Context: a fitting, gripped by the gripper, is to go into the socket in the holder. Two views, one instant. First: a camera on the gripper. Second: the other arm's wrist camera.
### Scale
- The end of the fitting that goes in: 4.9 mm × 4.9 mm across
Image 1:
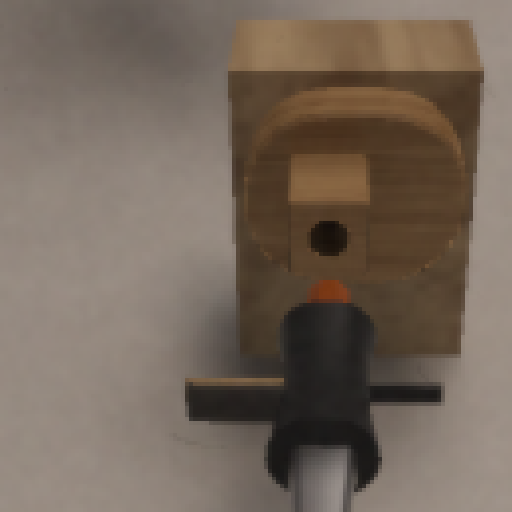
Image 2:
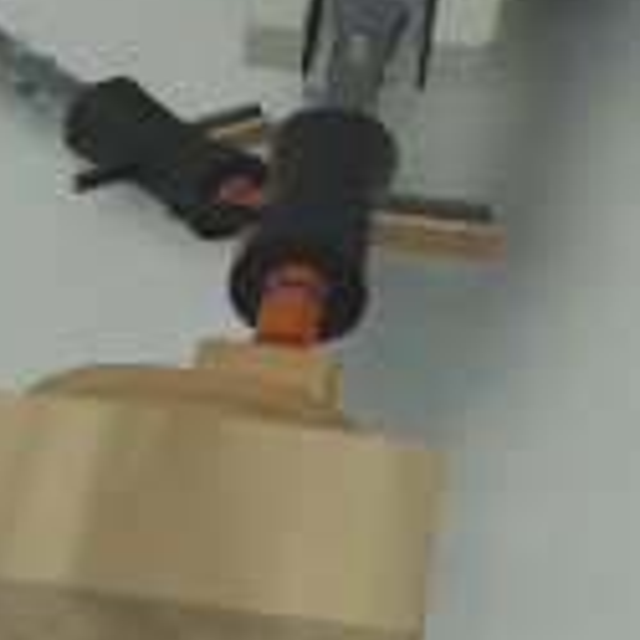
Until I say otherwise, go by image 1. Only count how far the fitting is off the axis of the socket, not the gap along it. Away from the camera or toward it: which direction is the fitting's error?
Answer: Away from the camera.
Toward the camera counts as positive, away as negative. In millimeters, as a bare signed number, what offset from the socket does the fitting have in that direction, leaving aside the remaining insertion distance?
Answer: -2.0
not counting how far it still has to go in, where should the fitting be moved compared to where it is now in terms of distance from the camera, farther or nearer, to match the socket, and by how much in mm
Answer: nearer, 2.0 mm
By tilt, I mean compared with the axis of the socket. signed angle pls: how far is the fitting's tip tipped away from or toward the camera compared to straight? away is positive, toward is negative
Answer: +2°
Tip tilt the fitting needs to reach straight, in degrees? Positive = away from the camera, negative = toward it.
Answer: -2°
